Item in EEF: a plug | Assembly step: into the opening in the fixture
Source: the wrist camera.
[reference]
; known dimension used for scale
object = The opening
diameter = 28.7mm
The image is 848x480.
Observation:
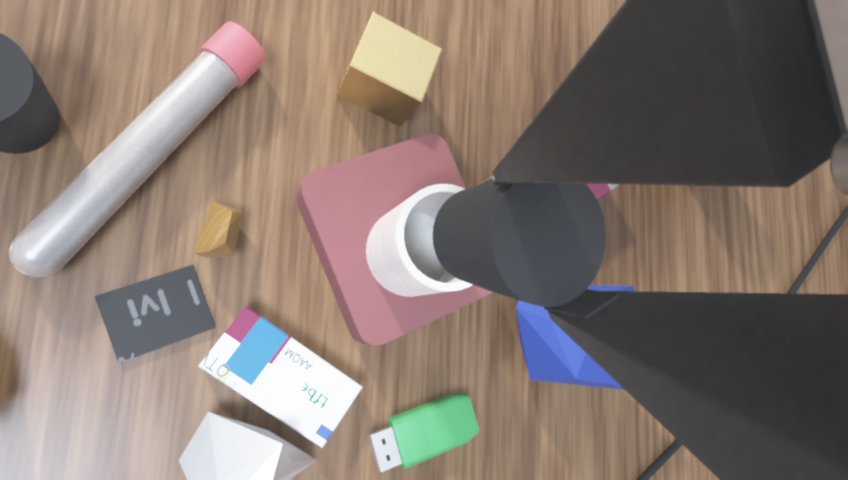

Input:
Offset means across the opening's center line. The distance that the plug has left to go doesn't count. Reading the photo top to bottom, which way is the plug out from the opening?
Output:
Toward the bottom
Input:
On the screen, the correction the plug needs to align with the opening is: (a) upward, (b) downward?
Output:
(a) upward
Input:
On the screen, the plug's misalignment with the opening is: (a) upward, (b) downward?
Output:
(b) downward
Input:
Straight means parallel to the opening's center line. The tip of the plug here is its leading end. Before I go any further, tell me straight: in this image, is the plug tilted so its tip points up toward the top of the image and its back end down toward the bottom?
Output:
Yes
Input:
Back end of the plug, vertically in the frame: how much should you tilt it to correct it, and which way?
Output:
10°, up
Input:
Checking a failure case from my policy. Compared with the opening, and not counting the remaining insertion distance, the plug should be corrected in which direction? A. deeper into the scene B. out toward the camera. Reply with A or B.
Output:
A
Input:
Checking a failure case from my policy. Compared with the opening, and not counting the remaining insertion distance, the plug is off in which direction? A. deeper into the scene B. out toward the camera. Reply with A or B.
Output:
B
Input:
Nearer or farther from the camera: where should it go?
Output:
farther
